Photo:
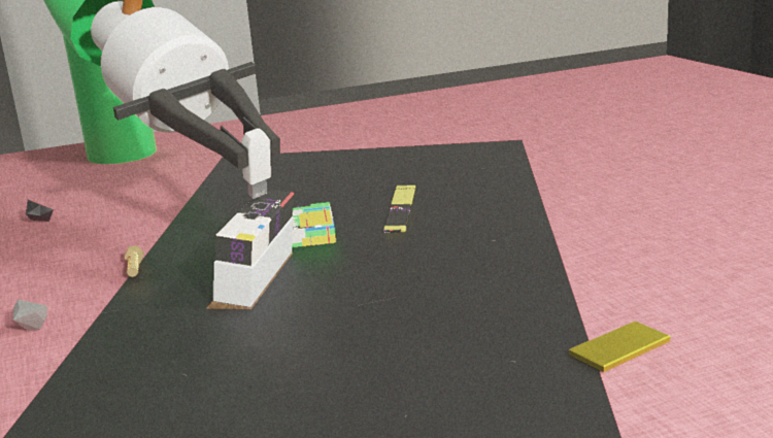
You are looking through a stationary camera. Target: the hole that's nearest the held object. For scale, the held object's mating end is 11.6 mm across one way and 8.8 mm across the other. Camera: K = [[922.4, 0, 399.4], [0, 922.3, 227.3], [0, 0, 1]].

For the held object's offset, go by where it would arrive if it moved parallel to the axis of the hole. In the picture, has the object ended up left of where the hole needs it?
Yes
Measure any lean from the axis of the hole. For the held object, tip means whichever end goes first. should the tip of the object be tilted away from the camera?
no
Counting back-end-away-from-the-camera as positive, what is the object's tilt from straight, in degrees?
-18 degrees
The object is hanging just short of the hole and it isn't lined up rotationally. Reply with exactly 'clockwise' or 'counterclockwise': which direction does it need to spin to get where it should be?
counterclockwise
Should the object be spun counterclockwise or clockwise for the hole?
Counterclockwise
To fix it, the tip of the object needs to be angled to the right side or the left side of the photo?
It needs to be angled to the left side.
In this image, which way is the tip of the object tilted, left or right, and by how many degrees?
Right, 4 degrees
